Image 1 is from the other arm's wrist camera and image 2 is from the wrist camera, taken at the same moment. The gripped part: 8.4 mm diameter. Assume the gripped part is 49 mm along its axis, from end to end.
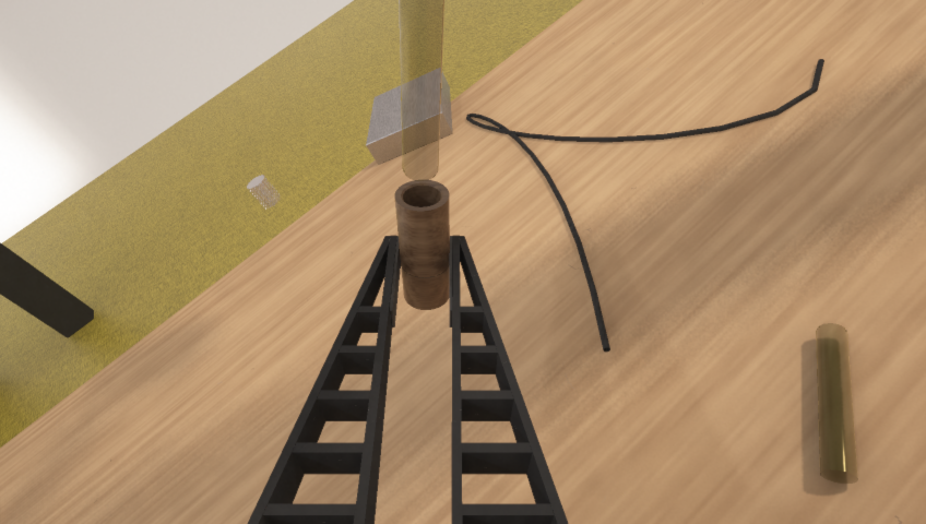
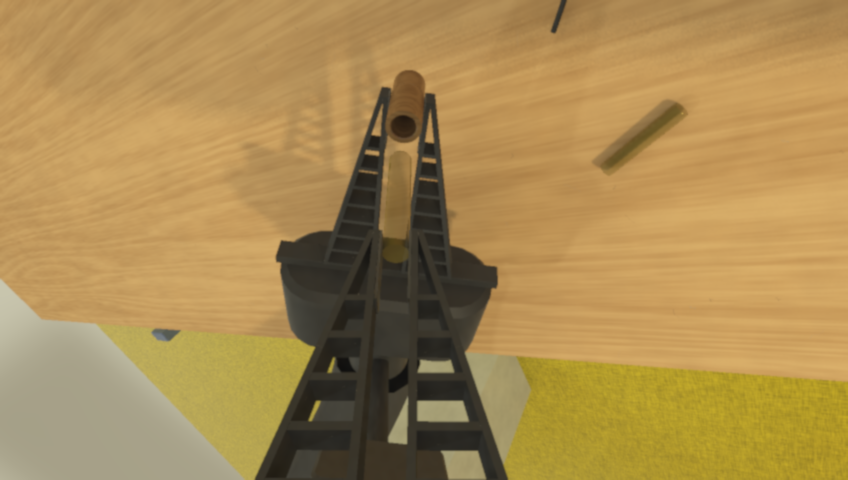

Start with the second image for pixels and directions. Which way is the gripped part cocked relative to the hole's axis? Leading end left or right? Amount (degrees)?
left, 3 deg
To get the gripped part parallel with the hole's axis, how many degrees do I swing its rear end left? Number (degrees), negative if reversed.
+3
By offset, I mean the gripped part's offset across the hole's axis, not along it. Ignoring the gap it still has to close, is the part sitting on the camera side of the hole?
No
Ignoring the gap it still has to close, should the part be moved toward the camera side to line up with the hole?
Yes
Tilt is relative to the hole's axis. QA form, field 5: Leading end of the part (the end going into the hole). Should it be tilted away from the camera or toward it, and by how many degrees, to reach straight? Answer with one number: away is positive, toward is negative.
2°
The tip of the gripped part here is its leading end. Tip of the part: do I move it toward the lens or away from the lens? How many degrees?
Away from the lens, 2°
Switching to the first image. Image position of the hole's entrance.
(421, 194)
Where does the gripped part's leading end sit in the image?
(420, 171)
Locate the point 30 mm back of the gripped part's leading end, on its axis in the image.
(421, 44)
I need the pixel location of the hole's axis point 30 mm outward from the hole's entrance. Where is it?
(416, 82)
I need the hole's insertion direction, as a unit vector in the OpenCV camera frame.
[0.00, 0.74, 0.67]
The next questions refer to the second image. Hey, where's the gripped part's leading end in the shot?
(400, 158)
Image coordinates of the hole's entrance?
(403, 127)
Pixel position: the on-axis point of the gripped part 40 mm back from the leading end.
(396, 233)
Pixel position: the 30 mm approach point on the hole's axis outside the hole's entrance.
(397, 172)
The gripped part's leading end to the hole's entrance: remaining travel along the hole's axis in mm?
11 mm
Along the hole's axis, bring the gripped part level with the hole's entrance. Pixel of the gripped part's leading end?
(402, 142)
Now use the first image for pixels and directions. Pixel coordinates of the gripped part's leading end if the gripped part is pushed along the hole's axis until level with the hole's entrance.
(422, 210)
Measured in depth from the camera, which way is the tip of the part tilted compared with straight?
Away from the camera
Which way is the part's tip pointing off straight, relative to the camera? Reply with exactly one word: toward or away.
away
